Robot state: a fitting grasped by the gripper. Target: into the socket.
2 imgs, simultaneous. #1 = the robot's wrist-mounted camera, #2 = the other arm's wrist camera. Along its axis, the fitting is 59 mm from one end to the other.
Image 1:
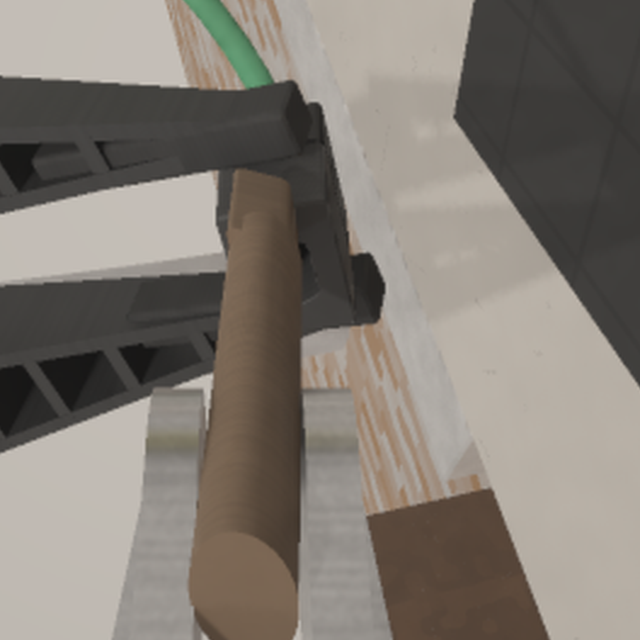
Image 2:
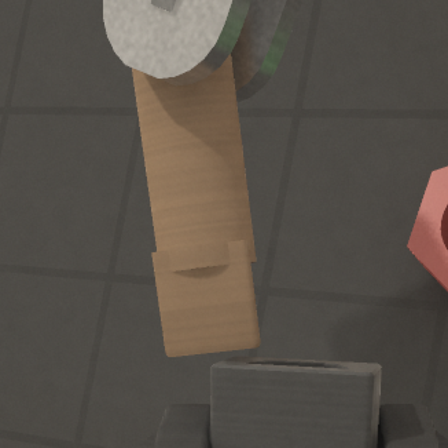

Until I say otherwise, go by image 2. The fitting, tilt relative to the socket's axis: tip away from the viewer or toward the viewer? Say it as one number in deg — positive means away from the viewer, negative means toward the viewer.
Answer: -2
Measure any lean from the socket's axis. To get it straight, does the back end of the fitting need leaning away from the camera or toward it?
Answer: Toward the camera
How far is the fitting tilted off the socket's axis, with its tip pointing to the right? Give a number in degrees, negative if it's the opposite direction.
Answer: +9
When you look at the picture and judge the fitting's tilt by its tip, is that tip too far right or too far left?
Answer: The tip is too far right.
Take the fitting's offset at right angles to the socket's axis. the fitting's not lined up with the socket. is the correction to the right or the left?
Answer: to the right
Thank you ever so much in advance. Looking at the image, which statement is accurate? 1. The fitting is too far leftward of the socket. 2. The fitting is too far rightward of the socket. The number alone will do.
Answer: 1
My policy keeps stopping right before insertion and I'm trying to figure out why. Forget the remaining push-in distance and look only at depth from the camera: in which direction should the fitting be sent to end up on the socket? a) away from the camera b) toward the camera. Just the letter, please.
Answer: b
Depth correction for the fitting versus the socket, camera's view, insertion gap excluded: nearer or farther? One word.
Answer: nearer
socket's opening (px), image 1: (288, 273)
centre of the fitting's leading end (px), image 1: (268, 212)
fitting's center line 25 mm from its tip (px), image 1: (261, 332)
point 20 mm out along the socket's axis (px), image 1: (290, 389)
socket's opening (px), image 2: (299, 363)
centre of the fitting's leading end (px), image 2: (218, 350)
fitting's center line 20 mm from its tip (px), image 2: (200, 208)
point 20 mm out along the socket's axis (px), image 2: (305, 218)
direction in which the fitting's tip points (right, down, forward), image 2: [0.12, 0.98, 0.15]
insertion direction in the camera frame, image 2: [-0.04, 0.98, 0.18]
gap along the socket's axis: 1 mm
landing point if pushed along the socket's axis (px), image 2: (218, 359)
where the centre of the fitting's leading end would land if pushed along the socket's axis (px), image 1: (268, 206)
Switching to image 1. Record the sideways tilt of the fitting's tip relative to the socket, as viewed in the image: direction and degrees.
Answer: Right, 2°
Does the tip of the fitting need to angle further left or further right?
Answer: Further left
